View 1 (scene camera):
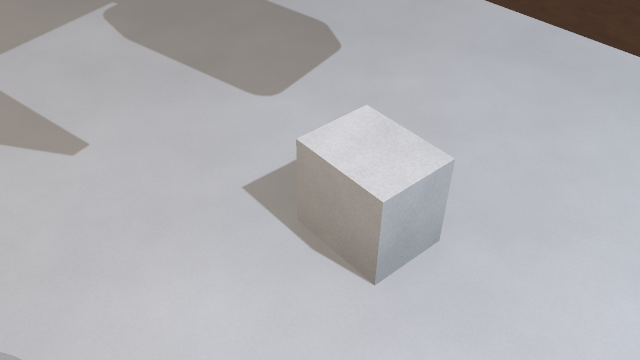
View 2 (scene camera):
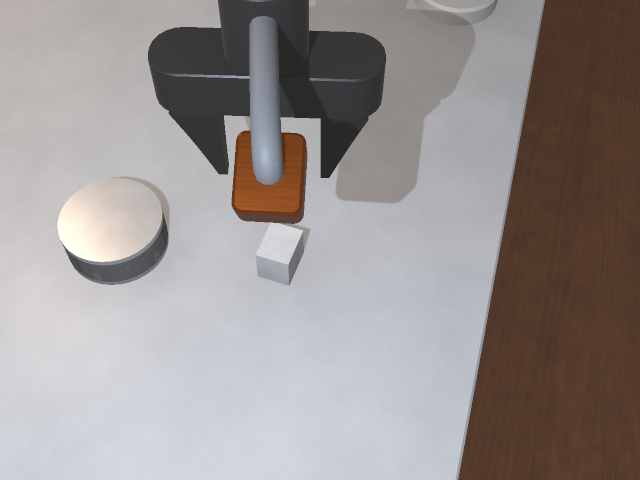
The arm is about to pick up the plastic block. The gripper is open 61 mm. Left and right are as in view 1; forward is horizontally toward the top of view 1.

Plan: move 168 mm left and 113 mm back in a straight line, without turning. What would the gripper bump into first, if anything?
Nothing
